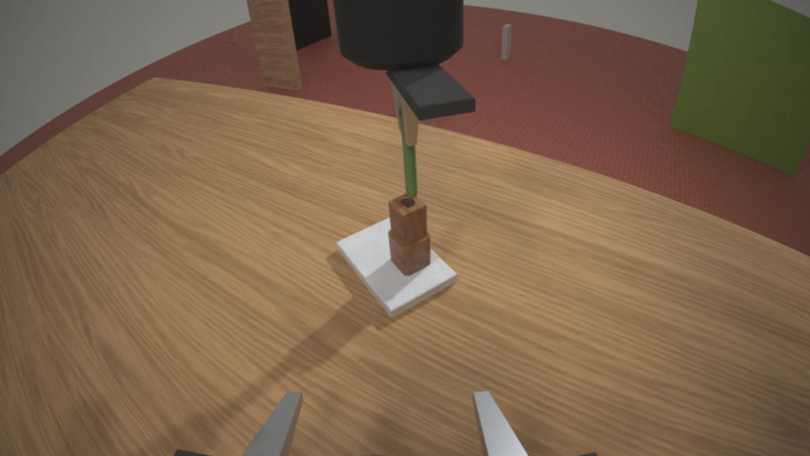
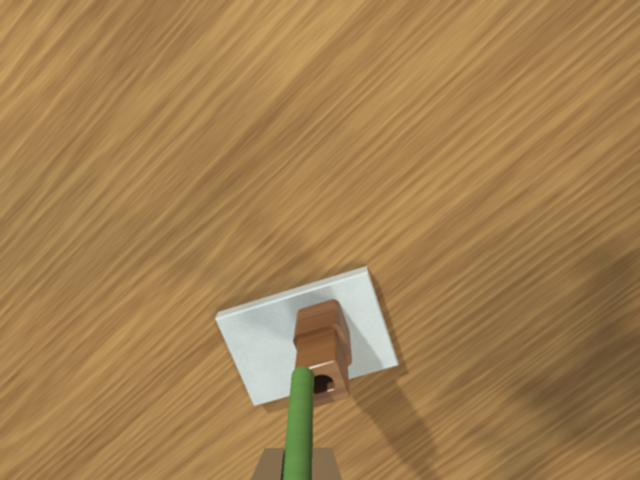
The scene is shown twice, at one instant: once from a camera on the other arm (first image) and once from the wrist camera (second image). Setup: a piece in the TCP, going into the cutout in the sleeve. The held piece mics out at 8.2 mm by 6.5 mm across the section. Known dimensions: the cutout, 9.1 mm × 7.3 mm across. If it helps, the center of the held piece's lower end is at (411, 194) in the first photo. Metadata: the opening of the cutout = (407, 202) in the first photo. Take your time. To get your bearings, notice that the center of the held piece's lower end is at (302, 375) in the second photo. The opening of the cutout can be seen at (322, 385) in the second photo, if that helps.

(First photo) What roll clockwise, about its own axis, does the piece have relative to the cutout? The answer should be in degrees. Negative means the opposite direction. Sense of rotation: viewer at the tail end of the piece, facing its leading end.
+18
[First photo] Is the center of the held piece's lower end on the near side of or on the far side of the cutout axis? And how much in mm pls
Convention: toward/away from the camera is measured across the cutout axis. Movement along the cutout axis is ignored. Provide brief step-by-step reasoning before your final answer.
The first photo: leading end at (411, 194), cutout at (407, 202)
The second photo: leading end at (302, 375), cutout at (322, 385)
Let g be the gap along the axis, d the offset away from the first photo's camera, and s the offset to the right in the first photo
s ≈ 2.6 mm
In the first photo it looks 5.1 mm out along the axis: 0.79 g + 0.62 d = 5.1
In the second photo it looks -7.2 mm across the axis (right is positive): -0.98 d + 0.22 s = -7.2
Solving: g = 0.2 mm, d = 7.9 mm
Final answer: 7.9 mm to the far side
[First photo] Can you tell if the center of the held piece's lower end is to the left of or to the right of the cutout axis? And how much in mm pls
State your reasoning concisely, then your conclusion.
Leading end at (411, 194), cutout at (407, 202)
Gap along the axis ≈ 0.2 mm
Pushed straight in, it lands at (411, 194)
Its miss has a component of 4.4 px right
Scale that way ≈ 1.68 px/mm
Offset = 4.4 / 1.68 = 2.6 mm
Final answer: 2.6 mm right
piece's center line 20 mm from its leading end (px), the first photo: (409, 166)
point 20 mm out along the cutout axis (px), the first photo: (405, 174)
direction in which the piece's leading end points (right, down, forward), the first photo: [0.06, 0.73, 0.68]
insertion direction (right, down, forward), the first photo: [0.05, 0.74, 0.67]
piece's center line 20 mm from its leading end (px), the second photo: (300, 410)
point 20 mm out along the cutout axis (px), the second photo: (321, 421)
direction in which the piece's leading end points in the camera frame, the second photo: [0.00, -0.31, 0.95]
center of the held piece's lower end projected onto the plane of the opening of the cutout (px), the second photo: (302, 375)
